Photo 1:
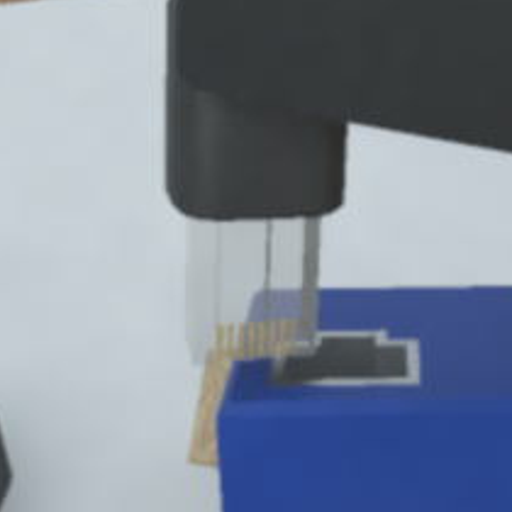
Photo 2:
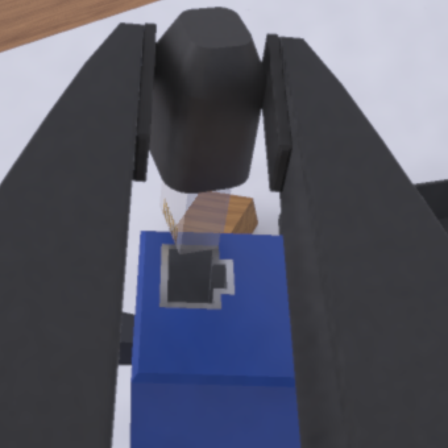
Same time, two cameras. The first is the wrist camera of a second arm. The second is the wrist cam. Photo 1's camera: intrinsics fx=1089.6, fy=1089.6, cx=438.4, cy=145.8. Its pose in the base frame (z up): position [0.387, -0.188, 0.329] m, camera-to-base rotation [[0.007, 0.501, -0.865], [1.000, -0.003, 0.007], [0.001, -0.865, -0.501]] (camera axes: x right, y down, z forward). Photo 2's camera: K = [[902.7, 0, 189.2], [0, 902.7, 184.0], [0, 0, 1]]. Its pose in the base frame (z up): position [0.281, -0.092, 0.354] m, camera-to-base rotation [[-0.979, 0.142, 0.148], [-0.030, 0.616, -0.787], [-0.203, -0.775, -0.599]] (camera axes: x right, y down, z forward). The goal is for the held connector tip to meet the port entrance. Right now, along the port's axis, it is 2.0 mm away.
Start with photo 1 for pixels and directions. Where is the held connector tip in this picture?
[249, 347]

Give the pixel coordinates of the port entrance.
[345, 362]

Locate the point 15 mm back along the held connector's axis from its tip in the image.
[253, 200]

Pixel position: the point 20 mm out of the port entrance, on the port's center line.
[340, 169]

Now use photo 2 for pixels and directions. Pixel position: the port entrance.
[190, 275]

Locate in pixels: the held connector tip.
[187, 227]

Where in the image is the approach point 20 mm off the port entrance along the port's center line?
[196, 176]

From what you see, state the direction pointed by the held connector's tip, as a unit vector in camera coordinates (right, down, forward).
[-0.10, 0.74, 0.67]

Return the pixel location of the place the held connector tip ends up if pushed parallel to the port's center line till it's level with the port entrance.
[187, 236]

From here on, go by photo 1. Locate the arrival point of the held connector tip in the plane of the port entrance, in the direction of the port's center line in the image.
[250, 366]

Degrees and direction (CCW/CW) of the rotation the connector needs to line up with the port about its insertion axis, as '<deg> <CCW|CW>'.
18 CW

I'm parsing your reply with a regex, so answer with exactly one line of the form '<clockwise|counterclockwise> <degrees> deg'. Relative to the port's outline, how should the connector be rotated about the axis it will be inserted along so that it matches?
clockwise 18 deg

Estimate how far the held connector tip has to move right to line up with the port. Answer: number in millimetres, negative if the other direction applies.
+9

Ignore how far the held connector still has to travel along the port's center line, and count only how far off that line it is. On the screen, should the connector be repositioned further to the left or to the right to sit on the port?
It should be repositioned further to the right.

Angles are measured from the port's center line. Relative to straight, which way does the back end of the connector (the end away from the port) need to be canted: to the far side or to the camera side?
Camera side

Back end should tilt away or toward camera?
toward

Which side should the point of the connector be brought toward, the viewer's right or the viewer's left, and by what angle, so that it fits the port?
The viewer's right, 4°

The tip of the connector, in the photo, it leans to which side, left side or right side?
left

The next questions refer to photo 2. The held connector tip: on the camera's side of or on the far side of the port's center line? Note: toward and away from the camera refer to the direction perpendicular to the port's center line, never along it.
far side

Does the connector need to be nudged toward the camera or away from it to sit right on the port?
Toward it

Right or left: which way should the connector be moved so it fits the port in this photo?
right

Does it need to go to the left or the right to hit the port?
right
